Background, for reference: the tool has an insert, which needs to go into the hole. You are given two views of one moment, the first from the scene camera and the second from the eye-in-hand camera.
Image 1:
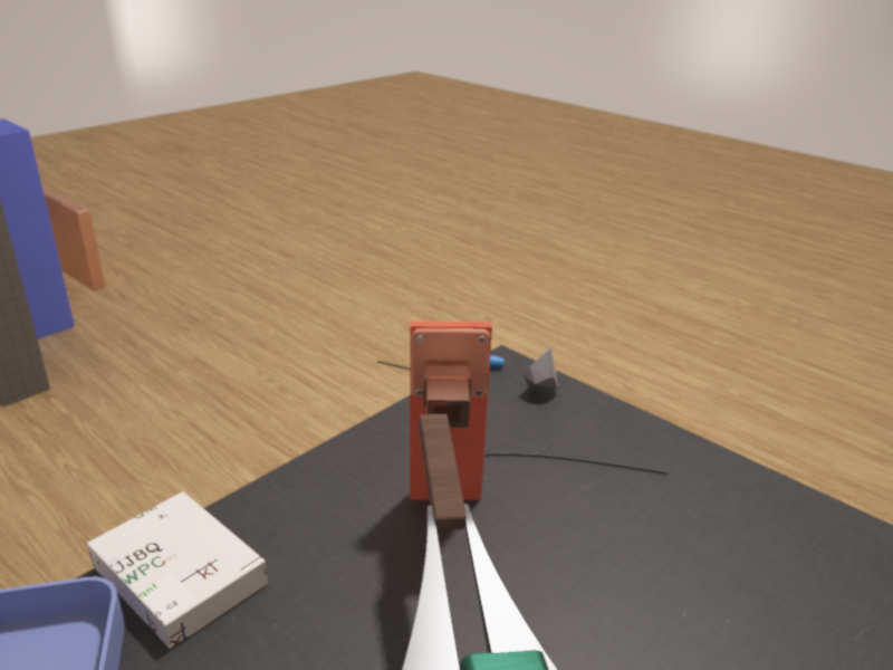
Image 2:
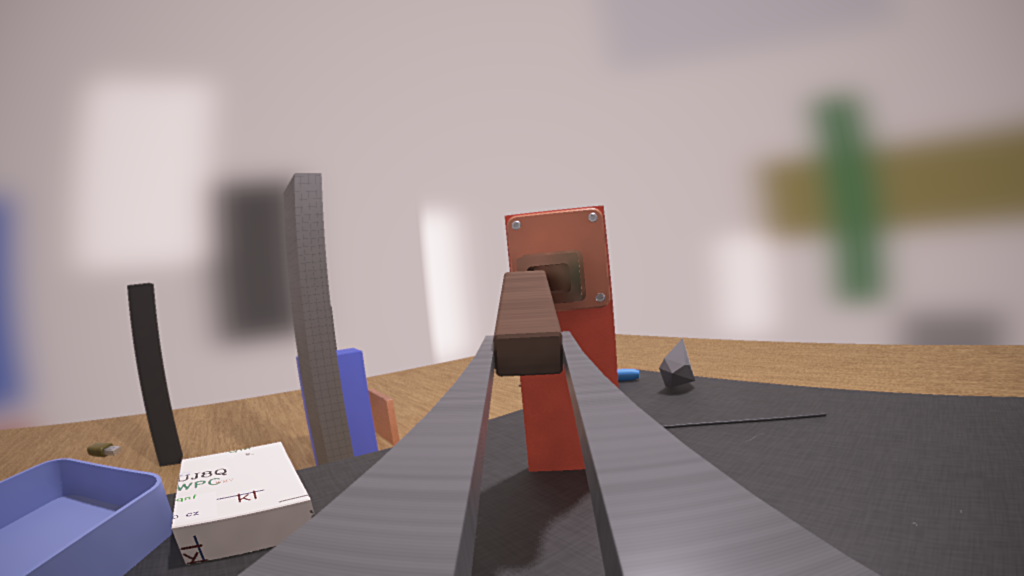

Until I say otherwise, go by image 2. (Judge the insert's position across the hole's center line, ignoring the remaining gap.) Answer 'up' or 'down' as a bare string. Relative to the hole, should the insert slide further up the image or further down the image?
up
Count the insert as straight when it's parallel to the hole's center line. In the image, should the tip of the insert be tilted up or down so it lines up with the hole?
down
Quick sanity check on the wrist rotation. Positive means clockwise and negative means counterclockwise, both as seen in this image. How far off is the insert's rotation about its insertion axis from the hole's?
3°
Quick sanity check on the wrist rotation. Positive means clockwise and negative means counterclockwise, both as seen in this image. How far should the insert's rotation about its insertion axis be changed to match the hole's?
-3°
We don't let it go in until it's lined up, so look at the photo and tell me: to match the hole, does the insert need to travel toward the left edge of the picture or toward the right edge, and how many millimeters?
Toward the right edge, 9.5 mm
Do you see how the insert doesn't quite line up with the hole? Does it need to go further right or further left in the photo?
It needs to go further right.
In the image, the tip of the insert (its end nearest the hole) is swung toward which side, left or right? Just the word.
left
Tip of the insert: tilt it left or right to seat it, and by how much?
Right by 8°
